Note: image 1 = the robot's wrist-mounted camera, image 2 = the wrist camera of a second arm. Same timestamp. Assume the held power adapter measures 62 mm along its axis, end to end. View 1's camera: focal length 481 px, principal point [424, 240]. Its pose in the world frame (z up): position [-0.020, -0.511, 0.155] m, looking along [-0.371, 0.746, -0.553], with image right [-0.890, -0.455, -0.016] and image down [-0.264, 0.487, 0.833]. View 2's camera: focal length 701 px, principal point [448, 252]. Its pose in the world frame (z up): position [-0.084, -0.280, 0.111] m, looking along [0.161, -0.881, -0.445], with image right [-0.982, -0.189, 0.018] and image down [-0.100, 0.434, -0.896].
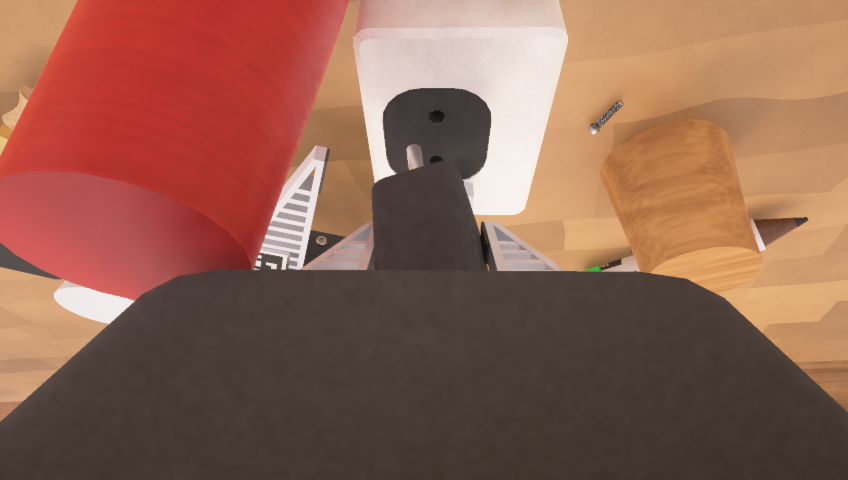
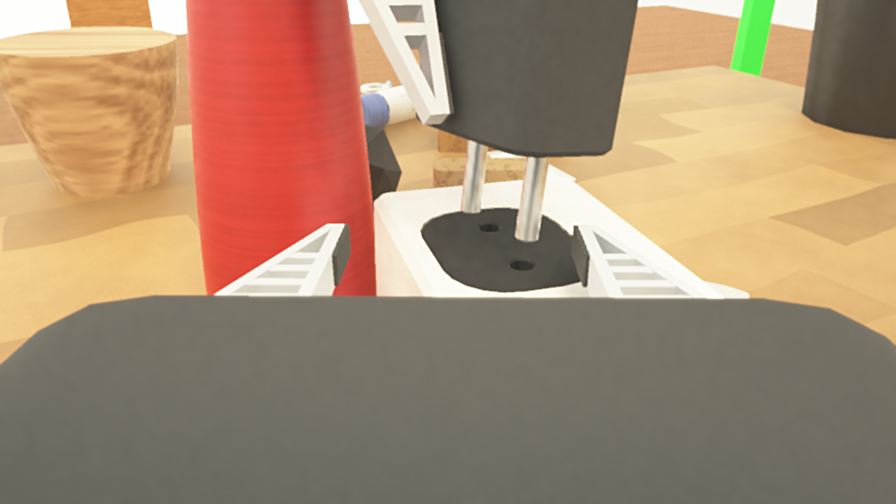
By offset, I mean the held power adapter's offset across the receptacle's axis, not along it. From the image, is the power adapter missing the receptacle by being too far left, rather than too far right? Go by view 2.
Yes
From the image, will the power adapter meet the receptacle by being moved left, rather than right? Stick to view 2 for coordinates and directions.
No
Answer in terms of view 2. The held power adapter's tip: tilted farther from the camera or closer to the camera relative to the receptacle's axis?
Closer
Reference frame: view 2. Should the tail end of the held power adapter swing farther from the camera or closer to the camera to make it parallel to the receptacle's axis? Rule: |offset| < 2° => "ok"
Closer
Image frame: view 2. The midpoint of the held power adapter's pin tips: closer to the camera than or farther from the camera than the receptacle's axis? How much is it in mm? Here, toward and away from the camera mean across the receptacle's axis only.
7 mm closer
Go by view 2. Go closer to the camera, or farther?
Farther.
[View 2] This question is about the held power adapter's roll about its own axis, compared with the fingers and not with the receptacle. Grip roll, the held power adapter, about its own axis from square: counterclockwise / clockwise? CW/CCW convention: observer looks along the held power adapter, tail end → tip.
Counterclockwise
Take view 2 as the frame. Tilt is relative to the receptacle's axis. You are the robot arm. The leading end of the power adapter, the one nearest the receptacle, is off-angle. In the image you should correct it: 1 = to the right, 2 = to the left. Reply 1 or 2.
1
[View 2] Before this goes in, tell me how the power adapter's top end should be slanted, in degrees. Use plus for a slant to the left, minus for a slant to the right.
+4°
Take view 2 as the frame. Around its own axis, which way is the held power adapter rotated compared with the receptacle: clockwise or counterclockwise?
Counterclockwise
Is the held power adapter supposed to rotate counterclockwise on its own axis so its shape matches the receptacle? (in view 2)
No
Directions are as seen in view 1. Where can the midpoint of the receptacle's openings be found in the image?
[436, 141]
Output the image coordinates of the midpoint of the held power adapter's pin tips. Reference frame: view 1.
[422, 170]
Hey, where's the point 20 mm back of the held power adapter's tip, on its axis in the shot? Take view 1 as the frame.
[429, 218]
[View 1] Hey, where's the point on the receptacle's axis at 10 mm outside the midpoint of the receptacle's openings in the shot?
[436, 164]
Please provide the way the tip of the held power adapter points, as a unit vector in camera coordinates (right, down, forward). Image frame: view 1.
[-0.10, -0.77, 0.63]
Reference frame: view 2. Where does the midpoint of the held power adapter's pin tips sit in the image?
[496, 225]
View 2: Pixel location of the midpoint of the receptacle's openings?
[504, 244]
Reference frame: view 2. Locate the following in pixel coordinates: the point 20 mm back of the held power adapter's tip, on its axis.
[509, 126]
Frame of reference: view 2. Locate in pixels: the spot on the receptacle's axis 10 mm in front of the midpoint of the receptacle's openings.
[507, 201]
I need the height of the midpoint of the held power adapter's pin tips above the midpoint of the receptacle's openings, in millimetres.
7
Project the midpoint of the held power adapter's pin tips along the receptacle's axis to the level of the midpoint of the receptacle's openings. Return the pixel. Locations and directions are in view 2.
[494, 258]
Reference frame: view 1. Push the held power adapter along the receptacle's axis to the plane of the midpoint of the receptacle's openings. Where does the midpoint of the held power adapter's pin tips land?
[423, 153]
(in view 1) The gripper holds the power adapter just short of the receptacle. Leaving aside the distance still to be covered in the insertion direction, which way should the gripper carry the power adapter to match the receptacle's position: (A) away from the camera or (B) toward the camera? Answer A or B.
B
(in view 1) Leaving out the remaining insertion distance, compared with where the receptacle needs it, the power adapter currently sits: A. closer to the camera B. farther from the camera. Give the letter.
B
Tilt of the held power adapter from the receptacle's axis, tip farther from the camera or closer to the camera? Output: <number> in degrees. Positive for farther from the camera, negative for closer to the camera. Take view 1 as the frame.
6
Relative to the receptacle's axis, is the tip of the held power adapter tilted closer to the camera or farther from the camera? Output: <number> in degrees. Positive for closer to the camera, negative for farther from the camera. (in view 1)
-6
